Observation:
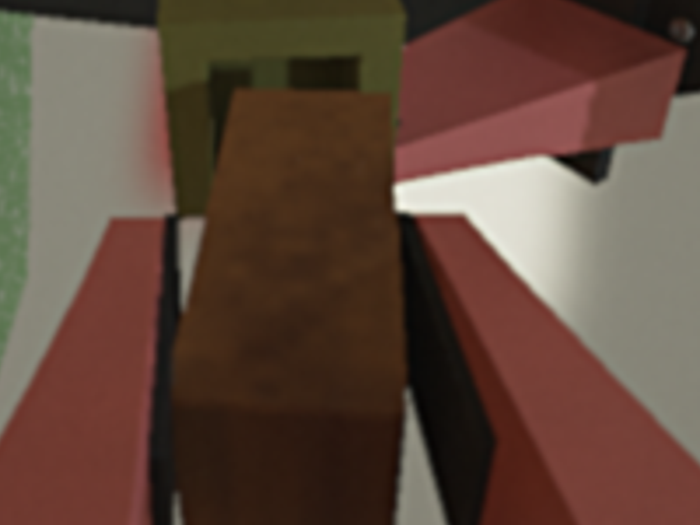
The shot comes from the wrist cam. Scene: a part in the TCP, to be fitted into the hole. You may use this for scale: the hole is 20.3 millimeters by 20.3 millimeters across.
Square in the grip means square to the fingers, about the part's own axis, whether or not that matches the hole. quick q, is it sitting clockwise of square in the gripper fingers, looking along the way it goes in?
no
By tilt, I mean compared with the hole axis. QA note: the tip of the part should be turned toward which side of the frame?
Left
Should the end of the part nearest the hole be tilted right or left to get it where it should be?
left
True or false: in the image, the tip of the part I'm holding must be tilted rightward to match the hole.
False
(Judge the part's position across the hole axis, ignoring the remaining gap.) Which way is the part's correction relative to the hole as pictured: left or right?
Left
